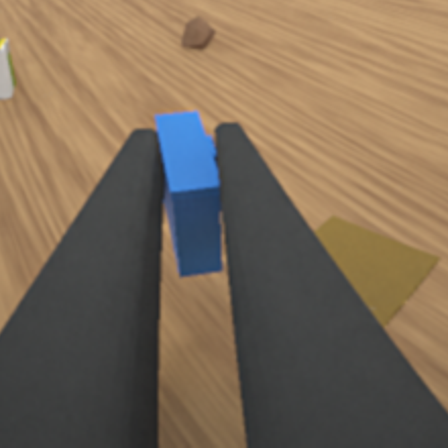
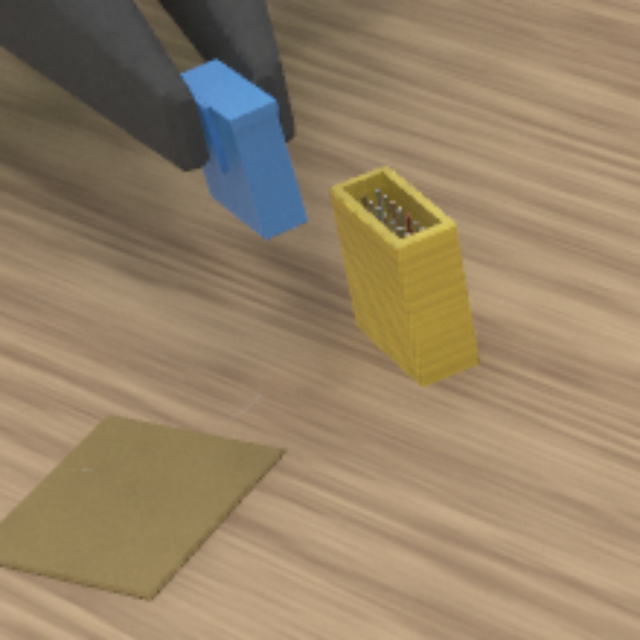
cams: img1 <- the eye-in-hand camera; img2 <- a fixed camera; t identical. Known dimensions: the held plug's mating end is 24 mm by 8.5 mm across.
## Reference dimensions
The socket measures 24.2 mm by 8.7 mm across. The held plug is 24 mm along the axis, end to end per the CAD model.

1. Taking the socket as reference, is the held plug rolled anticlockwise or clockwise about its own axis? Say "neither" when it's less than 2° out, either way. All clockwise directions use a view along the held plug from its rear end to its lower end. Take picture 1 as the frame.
neither
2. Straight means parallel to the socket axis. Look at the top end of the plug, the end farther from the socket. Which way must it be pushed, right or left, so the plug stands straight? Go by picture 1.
Left
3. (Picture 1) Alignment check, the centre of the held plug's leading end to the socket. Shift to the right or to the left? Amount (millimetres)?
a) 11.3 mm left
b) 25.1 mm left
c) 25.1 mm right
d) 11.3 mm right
b
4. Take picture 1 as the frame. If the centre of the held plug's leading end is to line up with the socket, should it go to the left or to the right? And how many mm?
25.1 mm left
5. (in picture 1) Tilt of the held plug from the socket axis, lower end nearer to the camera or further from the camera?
Further
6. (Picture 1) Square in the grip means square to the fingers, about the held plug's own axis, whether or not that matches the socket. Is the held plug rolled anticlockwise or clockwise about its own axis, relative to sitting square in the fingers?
Anticlockwise
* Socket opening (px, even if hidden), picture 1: (82,280)
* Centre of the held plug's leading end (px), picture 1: (191,235)
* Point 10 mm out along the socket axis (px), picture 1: (72,247)
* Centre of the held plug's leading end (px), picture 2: (259,210)
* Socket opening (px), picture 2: (391,204)
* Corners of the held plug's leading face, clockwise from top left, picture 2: (211,198), (253,179), (308,222), (266,241)
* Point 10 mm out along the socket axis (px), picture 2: (382,156)
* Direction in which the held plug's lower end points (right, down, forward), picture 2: [0.19, 0.77, 0.60]
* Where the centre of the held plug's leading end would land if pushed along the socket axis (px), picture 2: (269,253)
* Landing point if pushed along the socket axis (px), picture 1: (195,265)
